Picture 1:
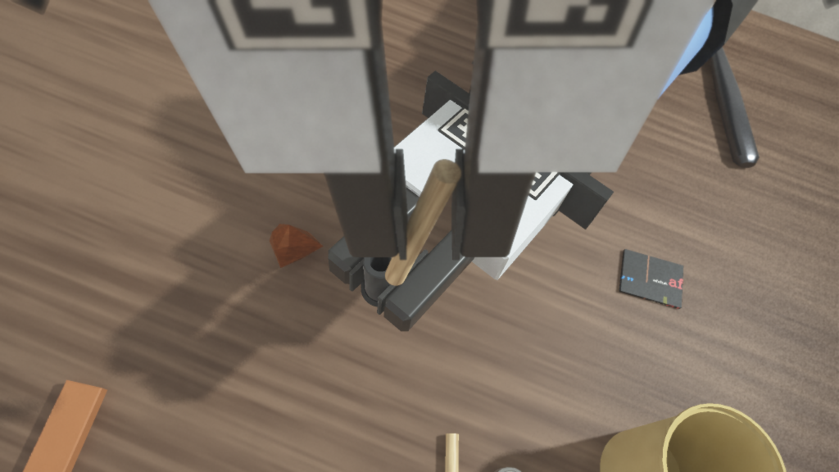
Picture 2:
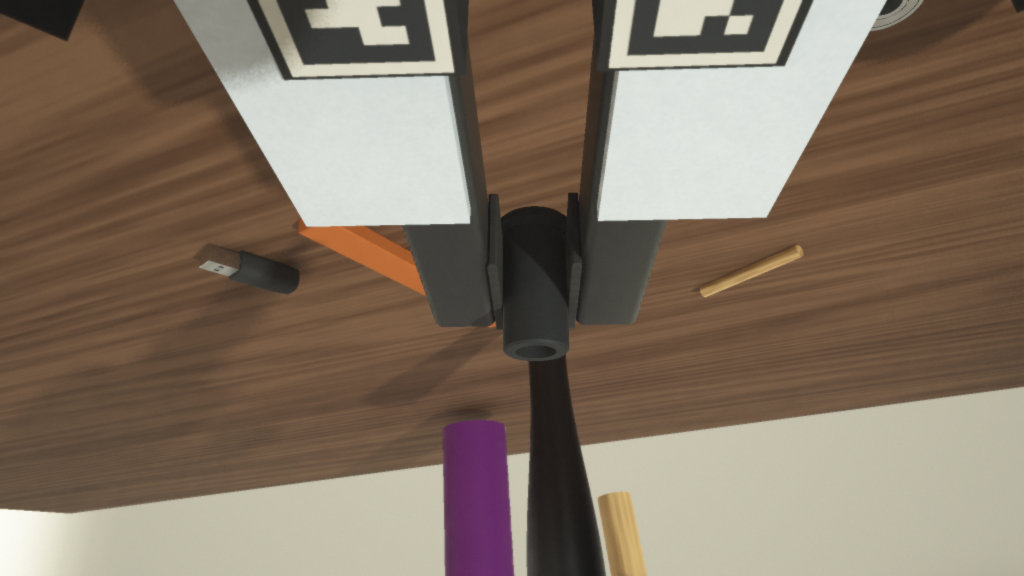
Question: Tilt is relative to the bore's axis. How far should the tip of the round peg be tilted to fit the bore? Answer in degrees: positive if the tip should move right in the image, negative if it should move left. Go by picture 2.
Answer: +7°
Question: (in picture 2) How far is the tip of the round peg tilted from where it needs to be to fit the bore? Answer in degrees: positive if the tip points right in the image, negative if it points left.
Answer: -7°
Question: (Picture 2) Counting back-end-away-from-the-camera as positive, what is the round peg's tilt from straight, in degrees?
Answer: -7 degrees
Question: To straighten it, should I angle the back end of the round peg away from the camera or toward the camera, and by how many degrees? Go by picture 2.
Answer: Away from the camera, 7 degrees
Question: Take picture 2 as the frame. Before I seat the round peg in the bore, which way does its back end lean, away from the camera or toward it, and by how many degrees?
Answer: Toward the camera, by 7 degrees.
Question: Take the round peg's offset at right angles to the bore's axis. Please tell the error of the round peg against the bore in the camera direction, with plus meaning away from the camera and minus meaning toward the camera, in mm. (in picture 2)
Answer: +8.6 mm
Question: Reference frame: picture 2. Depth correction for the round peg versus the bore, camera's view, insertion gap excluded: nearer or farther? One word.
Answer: nearer
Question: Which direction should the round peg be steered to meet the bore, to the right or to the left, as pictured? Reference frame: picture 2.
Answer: It should be steered to the left.
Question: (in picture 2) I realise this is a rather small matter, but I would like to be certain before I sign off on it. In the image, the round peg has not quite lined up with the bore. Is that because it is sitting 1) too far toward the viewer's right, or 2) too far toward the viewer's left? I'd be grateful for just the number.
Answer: 1
